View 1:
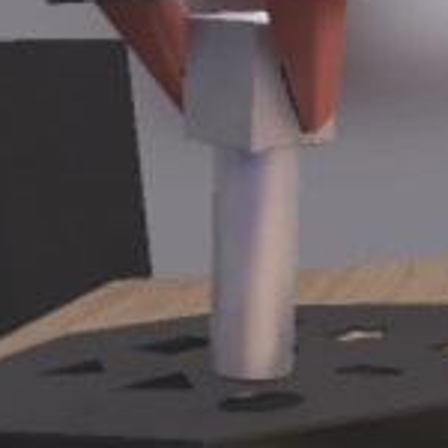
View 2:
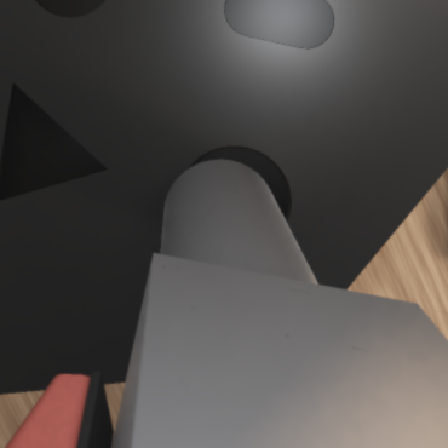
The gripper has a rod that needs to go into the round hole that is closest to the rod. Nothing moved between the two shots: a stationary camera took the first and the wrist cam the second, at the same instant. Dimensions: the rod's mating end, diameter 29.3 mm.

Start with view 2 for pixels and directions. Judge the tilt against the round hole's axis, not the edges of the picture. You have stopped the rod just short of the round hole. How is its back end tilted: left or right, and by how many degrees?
Right, 9°
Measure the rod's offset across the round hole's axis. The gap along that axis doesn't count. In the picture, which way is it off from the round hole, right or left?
left
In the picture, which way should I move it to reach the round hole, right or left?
right
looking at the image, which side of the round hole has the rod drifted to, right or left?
left
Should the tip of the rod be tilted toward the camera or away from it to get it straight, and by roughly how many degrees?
Toward the camera, 2°
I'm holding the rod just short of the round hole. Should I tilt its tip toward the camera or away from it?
Toward the camera.
